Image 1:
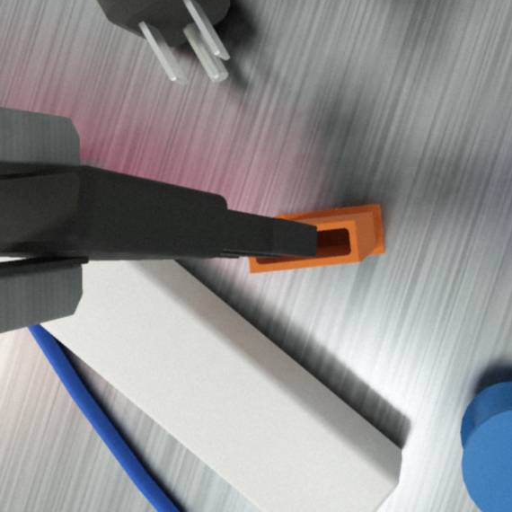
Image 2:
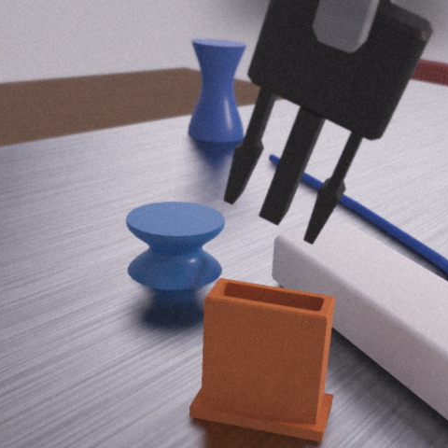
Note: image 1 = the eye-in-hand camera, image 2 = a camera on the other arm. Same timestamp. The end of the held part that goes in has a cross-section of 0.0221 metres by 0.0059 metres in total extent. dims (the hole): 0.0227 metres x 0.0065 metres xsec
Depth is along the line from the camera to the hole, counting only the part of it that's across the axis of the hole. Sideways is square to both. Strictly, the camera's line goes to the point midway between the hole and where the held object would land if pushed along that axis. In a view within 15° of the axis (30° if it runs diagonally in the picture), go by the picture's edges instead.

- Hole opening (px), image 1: (302, 246)
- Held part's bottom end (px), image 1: (272, 242)
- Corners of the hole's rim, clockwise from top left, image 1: (253, 237), (348, 227), (351, 255), (256, 265)
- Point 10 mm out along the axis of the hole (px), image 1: (289, 252)
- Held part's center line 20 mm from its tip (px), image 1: (192, 233)
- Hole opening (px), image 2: (271, 296)
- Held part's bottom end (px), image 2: (272, 215)
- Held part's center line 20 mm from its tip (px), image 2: (305, 132)
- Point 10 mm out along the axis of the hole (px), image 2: (274, 254)
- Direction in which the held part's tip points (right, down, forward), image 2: [-0.34, 0.74, 0.58]
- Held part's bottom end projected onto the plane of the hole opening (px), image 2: (266, 302)
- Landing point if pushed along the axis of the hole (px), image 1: (301, 232)
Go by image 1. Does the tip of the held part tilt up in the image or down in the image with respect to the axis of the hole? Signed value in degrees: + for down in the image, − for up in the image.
17
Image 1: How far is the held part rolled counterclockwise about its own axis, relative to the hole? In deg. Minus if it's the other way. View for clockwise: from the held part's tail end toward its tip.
-4
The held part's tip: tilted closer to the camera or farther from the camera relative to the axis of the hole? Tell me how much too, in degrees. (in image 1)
14 degrees closer
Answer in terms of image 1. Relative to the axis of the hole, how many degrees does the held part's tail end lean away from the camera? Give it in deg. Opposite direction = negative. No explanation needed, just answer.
14
